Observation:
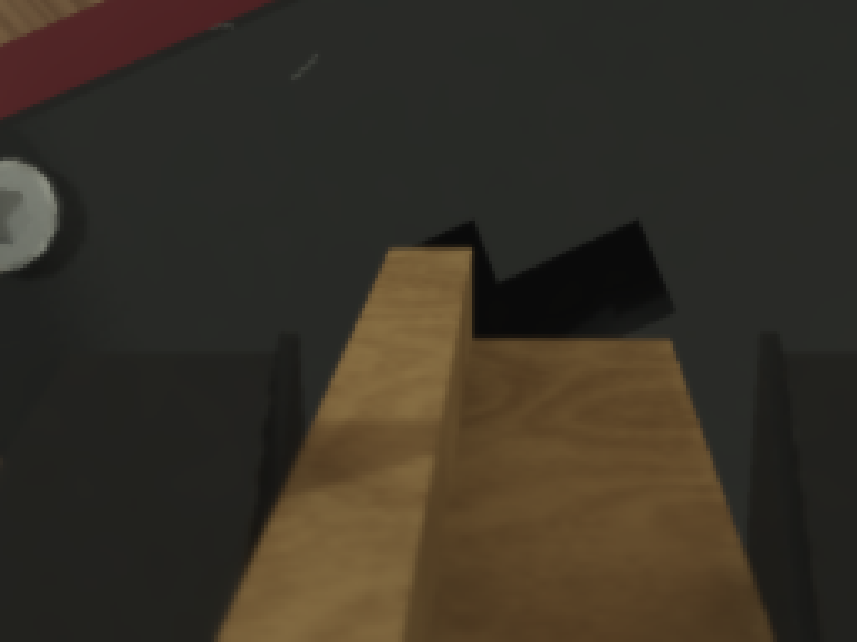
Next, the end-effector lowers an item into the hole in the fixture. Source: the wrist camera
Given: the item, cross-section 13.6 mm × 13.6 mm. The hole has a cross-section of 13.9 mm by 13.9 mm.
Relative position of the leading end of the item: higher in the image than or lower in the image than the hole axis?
higher

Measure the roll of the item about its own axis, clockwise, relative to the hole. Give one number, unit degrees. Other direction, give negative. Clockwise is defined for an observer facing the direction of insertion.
+23

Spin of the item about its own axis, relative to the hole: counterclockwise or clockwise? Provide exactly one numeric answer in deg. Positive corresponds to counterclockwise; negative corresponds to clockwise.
-23
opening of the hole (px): (555, 311)
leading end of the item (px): (528, 402)
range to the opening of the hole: 14.0 cm
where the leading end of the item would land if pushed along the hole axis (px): (528, 294)
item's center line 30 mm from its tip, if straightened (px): (528, 599)
